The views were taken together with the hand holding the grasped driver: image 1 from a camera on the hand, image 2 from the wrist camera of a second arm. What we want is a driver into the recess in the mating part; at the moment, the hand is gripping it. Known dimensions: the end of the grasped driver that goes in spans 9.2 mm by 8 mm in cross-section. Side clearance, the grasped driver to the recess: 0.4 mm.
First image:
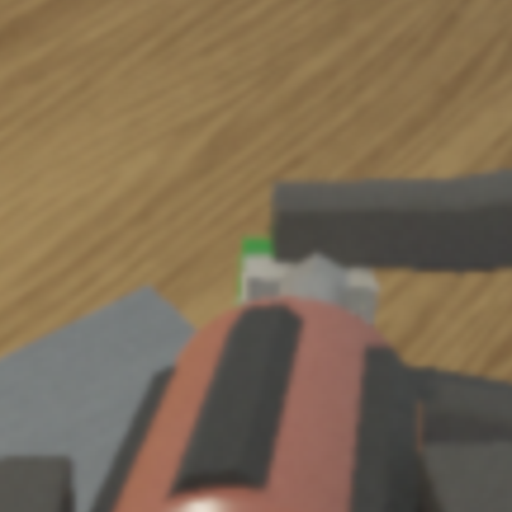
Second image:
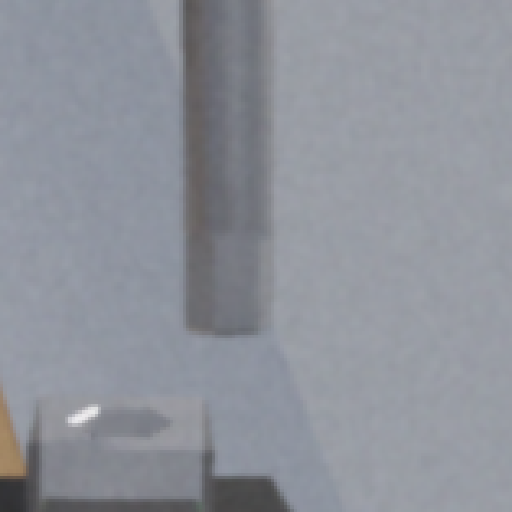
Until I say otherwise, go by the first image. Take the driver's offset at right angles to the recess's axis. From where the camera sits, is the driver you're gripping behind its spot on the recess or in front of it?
In front
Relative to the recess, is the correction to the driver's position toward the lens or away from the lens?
Away from the lens
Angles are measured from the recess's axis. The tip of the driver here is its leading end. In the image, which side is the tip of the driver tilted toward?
Right
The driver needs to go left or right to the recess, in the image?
Left
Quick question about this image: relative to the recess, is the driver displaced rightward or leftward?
It's displaced rightward.
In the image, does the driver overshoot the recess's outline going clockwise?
No.
